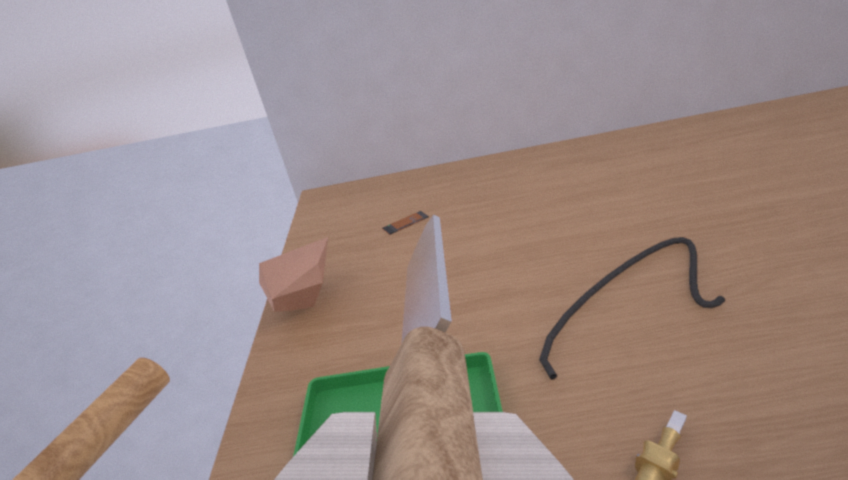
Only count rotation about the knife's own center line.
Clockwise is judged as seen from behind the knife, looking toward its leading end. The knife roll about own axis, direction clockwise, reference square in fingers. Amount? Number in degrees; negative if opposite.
25

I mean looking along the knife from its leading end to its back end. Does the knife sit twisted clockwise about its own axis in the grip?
no

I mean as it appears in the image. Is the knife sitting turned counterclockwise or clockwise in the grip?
clockwise
